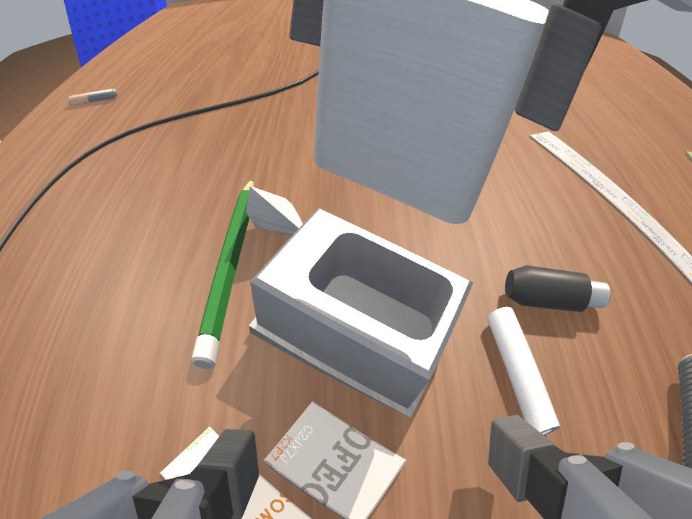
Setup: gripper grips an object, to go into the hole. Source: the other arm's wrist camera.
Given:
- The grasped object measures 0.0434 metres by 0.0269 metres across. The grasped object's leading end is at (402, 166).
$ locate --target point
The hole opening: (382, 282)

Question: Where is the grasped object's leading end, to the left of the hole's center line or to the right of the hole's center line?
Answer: left
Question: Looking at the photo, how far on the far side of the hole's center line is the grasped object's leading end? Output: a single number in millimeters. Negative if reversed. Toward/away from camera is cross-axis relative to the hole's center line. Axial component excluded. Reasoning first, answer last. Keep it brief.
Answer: Leading end at (402, 166), hole at (382, 282)
Gap along the axis ≈ 41.2 mm
Pushed straight in, it lands at (378, 262)
Its miss has a component of 17.4 px further from the camera
Scale that way ≈ 2.33 px/mm
Offset = 17.4 / 2.33 = 7.5 mm
So: +7.5
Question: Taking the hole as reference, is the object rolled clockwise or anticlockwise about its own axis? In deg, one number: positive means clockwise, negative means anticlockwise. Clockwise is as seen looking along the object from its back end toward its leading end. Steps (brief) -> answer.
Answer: Across its leading end, its midline runs from (331, 139) to (477, 199)
Matched to the hole, that would run from (332, 138) to (477, 200)
So it's rolled about 1° anticlockwise
So: -1
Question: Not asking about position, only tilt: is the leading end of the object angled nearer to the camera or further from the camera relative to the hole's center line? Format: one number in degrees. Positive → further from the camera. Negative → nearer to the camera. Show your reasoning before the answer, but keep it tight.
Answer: Leading end at (402, 166)
30 mm back along its center line: (426, 64)
If it were straight, that would be at (426, 63)
The difference has a component of 0.3 px nearer to the camera
At about 1.5 px/mm, that's 0.3 / 1.5 = 0.2 mm
Its back end leans asin(0.2 / 30) = 0° that way
So: 0
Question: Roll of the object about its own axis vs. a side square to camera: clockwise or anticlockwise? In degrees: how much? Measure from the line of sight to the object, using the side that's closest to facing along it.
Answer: 14 degrees clockwise
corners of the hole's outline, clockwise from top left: (344, 227), (457, 282), (427, 346), (301, 280)
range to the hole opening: 13.0 cm
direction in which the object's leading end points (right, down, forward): [-0.09, 0.62, 0.78]
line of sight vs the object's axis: 54 degrees
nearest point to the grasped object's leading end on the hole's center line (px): (409, 186)
